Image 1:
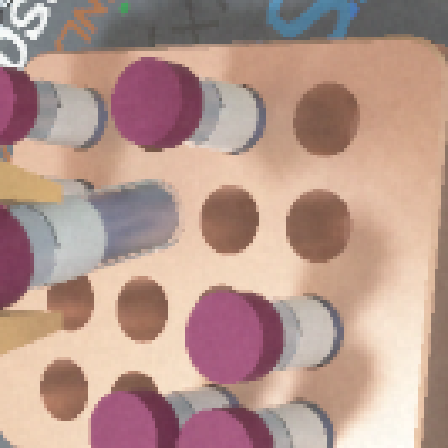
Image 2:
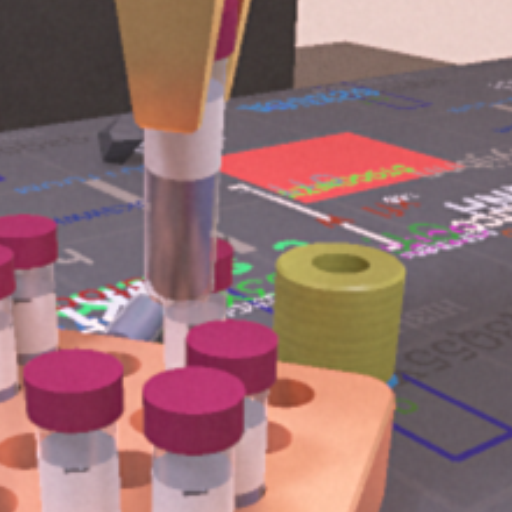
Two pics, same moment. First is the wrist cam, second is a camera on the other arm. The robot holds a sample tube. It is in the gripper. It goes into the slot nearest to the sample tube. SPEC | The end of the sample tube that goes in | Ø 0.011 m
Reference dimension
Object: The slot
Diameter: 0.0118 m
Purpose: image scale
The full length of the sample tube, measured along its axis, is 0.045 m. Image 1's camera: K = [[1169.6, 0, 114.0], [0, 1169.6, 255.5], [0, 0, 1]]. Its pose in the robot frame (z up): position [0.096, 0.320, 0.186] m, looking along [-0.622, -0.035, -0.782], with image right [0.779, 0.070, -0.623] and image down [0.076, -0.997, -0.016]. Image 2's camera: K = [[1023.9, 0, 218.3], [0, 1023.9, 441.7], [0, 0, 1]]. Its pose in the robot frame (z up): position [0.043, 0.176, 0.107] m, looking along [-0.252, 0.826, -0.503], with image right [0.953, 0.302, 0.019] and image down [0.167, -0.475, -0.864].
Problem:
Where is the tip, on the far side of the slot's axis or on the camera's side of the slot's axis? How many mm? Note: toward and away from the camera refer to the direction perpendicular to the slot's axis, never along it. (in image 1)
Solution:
camera's side, 2.8 mm
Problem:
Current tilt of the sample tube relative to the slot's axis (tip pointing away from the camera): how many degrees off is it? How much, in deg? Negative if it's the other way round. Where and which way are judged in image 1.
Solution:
5
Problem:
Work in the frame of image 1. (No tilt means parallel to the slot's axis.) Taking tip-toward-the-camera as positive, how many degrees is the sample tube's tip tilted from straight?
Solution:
-5 degrees
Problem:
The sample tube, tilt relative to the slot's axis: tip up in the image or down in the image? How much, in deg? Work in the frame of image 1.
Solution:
up, 10°
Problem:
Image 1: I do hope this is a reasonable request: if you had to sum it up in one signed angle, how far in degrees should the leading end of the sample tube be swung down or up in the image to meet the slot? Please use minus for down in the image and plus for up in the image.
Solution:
-10°
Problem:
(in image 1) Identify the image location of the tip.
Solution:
[156, 213]
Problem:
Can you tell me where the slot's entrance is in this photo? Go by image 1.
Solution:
[228, 219]
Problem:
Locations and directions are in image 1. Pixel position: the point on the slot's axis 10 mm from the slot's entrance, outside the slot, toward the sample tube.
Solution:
[194, 217]
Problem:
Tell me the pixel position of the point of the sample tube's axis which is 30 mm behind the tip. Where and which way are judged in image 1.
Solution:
[35, 245]
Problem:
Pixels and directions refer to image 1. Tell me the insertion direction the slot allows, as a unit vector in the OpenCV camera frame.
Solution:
[0.62, 0.02, 0.78]
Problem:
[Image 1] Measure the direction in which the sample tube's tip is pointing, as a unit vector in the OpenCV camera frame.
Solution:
[0.55, -0.16, 0.82]
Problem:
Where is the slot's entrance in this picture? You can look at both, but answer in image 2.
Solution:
[163, 420]
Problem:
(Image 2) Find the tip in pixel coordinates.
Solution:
[178, 290]
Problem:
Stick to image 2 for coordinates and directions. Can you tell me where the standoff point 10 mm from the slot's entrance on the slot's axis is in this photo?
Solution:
[162, 367]
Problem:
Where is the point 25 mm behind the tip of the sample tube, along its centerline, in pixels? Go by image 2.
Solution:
[183, 142]
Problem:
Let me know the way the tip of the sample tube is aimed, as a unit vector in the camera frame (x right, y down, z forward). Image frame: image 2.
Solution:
[-0.05, 0.75, 0.66]
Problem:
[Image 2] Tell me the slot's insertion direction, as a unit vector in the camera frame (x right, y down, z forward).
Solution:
[-0.02, 0.86, 0.50]
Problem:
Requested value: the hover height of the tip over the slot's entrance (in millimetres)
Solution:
24.0 mm
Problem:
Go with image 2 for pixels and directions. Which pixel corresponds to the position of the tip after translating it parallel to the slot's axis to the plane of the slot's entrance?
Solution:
[178, 422]
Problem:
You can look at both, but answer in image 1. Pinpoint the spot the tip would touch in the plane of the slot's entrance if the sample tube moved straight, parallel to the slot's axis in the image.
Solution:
[243, 220]
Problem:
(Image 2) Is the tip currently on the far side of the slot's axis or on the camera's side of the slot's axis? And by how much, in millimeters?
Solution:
camera's side, 0.9 mm
